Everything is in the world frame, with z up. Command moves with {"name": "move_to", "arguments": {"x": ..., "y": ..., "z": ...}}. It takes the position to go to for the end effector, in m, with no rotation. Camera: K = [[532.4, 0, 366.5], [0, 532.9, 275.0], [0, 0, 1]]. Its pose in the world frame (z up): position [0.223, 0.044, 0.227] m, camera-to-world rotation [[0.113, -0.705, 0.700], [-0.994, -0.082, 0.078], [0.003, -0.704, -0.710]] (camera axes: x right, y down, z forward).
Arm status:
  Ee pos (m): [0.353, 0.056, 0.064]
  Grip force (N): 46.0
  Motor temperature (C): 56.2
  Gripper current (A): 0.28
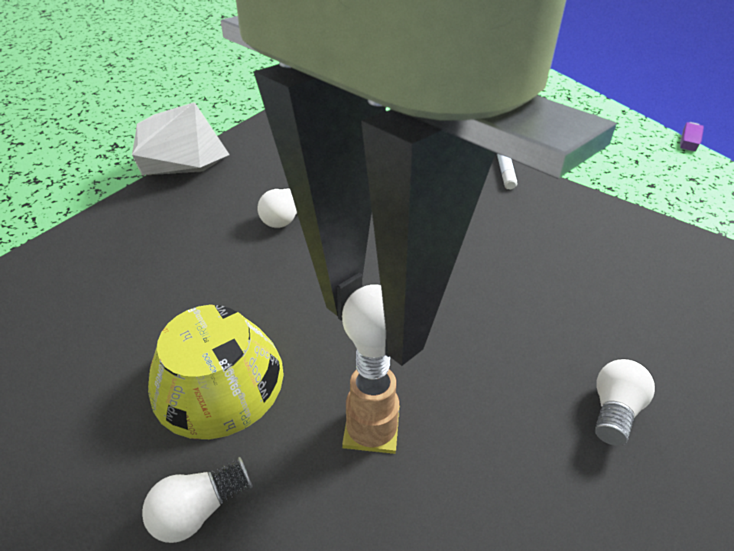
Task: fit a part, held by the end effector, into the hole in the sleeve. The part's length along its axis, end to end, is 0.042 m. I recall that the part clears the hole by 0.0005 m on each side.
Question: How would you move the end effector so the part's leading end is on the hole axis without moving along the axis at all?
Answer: {"name": "move_to", "arguments": {"x": 0.353, "y": 0.056, "z": 0.064}}
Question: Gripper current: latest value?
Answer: 0.28 A
